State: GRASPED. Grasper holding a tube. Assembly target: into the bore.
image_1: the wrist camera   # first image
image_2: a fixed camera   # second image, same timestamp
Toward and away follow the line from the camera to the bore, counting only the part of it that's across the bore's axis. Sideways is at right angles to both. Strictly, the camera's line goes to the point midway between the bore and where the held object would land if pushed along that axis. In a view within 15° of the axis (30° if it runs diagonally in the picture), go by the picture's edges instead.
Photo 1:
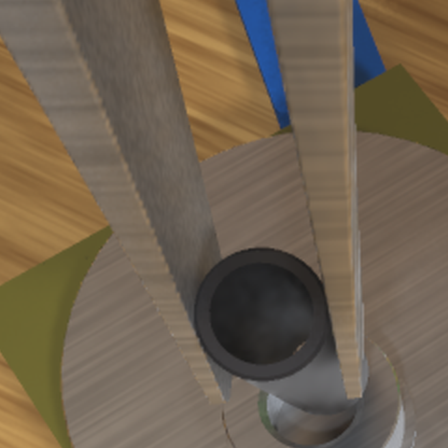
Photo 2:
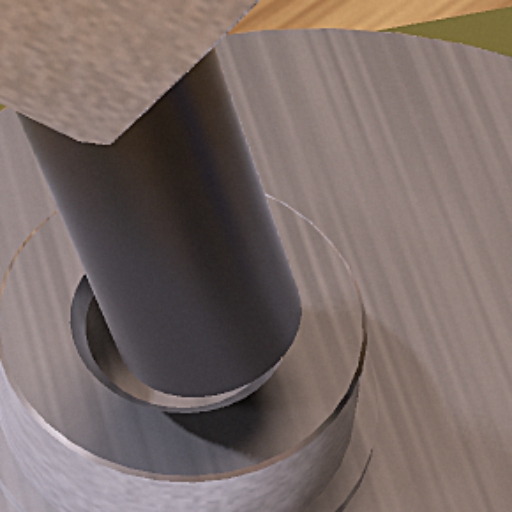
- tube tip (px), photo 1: (323, 371)
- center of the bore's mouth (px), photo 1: (311, 400)
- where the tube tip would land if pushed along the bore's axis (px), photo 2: (205, 356)
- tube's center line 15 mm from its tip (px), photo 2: (163, 206)
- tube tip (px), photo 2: (208, 320)
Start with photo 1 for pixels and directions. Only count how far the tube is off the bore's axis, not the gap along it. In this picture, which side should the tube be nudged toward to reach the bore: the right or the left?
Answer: It should be nudged toward the left.
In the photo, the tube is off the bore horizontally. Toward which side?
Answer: The right side
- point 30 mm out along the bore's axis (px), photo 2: (193, 102)
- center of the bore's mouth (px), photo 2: (179, 319)
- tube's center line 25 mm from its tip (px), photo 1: (302, 352)
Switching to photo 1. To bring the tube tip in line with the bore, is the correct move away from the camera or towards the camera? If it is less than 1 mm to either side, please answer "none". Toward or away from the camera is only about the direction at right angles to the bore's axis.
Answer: towards
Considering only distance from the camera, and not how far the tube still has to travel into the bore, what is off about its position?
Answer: It is too far from the camera
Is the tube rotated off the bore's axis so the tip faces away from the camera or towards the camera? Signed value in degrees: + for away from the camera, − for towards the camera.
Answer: 16
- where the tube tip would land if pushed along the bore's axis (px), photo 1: (327, 383)
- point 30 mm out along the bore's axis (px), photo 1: (281, 327)
